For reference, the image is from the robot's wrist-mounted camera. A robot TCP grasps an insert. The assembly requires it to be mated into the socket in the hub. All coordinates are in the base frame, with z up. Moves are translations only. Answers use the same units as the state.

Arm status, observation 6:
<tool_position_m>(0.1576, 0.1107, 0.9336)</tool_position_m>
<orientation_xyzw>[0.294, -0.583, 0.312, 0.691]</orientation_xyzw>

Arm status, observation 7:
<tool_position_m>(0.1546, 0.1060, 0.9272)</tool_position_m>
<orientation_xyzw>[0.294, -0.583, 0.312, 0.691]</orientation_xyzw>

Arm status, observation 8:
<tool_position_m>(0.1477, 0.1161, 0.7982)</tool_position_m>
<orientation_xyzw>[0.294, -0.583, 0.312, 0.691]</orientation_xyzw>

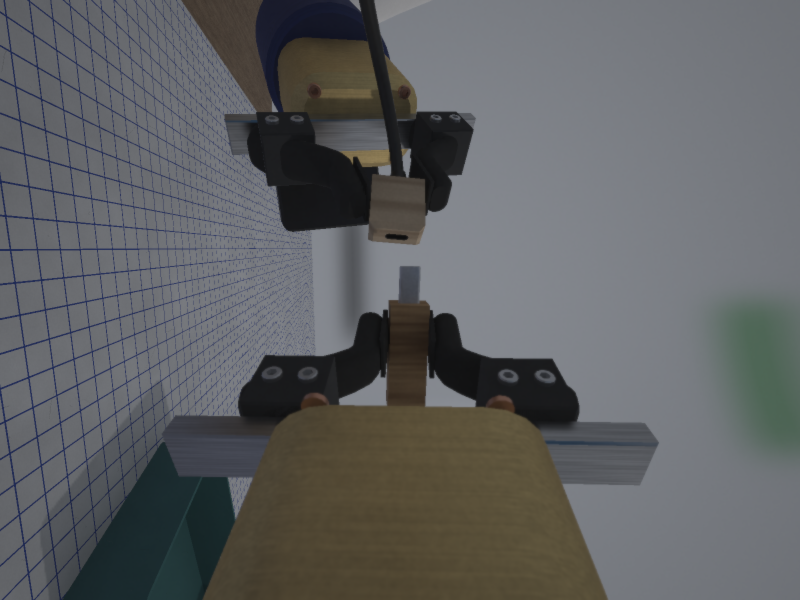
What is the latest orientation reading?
[0.294, -0.583, 0.312, 0.691]
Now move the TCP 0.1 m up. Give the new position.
(0.1477, 0.1161, 0.8982)
